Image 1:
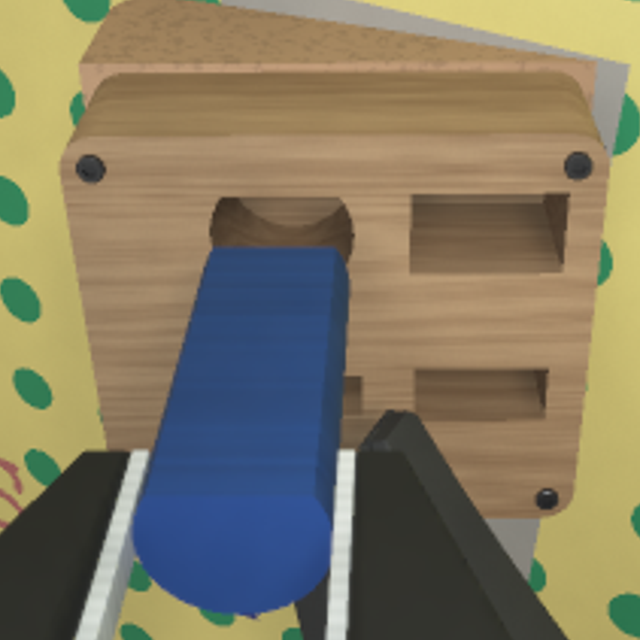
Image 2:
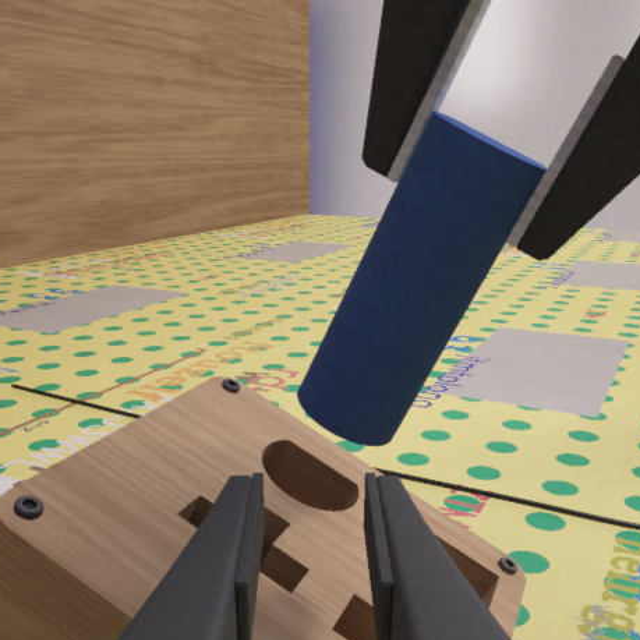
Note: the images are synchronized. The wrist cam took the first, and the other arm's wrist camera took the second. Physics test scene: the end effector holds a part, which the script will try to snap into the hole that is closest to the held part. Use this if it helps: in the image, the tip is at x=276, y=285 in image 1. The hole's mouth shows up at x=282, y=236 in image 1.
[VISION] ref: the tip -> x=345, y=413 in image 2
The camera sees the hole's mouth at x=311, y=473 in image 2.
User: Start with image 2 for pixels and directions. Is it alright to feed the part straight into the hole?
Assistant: Yes. It's lined up and straight, so slide it straight in.
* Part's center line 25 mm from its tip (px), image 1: x=262, y=368
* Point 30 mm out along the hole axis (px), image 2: x=367, y=370
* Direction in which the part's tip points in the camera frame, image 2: [-0.40, 0.79, 0.46]
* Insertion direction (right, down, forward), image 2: [-0.41, 0.78, 0.48]
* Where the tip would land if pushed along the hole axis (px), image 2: x=312, y=473
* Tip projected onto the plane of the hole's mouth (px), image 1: x=283, y=233
